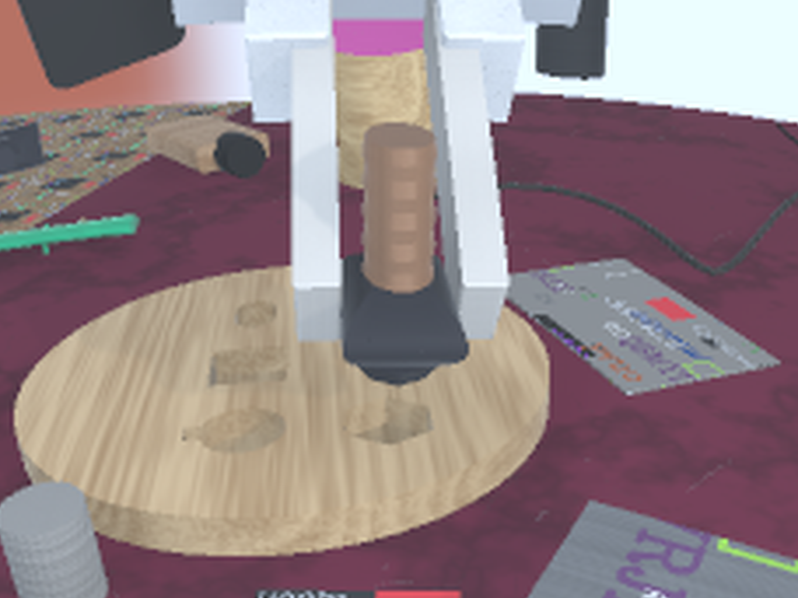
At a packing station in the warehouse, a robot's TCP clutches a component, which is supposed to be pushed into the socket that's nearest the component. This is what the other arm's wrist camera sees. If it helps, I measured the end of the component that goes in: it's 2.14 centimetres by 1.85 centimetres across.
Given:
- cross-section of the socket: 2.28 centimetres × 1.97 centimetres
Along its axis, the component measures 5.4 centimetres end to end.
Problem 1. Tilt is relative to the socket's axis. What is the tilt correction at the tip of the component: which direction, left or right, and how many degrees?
Right, 2.9°

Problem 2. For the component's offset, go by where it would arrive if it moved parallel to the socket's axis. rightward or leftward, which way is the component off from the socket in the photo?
rightward

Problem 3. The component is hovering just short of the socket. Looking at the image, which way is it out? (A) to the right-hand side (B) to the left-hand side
A

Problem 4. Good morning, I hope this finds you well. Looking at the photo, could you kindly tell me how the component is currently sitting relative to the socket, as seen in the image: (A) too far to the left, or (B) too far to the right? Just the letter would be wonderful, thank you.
B
